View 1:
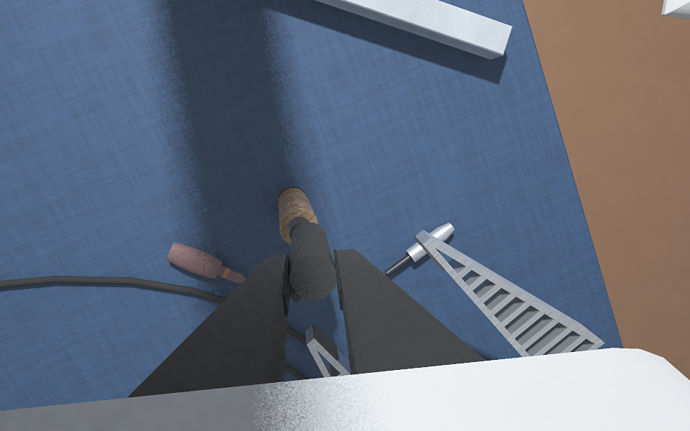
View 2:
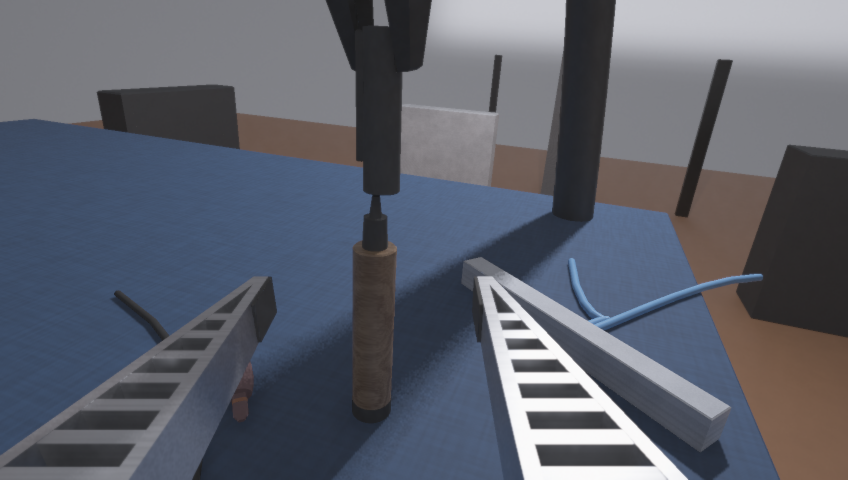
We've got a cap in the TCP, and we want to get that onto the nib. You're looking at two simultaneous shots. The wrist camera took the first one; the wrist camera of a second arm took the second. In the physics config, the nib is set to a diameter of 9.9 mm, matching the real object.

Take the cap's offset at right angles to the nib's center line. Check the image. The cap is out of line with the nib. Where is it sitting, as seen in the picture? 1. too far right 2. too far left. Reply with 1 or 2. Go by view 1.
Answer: 1

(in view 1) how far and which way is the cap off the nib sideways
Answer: 3 mm right

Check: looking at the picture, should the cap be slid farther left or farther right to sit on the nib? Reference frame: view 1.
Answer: Farther left

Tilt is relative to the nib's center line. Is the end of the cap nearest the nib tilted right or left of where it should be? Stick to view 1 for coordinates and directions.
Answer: right
